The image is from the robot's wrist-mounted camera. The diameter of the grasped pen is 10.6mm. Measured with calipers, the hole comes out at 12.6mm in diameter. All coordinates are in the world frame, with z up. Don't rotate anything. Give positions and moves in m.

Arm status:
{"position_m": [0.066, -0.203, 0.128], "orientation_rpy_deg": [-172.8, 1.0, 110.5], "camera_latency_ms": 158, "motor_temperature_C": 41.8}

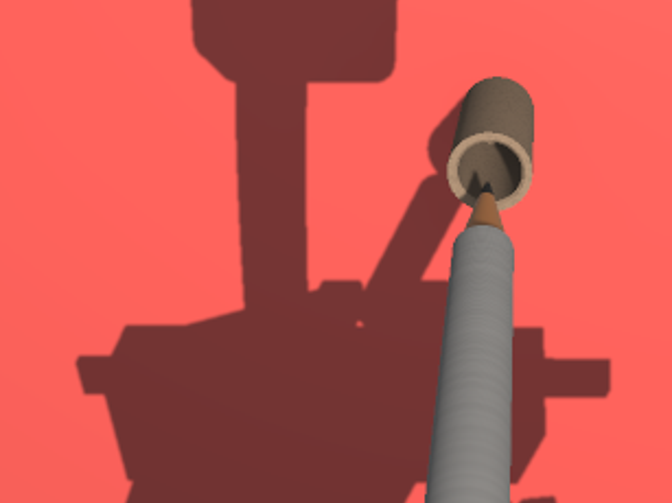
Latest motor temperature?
41.8 C
